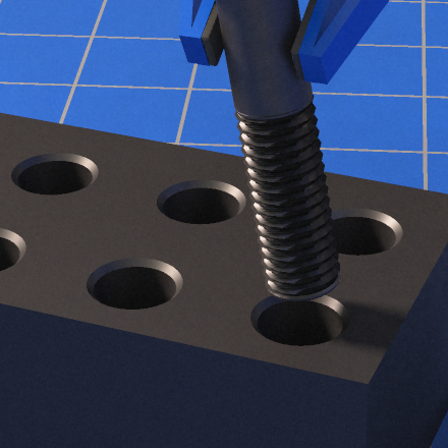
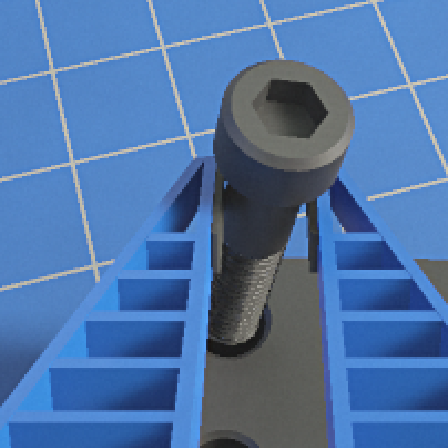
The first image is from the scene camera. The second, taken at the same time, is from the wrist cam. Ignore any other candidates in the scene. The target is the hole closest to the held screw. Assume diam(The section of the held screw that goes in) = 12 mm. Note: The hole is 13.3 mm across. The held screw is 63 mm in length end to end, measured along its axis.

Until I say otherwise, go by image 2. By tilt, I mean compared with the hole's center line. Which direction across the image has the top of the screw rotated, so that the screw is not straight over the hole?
Right
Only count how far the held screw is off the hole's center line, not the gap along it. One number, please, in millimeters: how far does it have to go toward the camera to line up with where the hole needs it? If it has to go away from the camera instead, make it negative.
-1.5 mm
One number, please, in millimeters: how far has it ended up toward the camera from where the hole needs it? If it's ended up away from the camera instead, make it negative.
+1.5 mm
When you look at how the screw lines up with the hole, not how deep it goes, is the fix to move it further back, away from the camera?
Yes
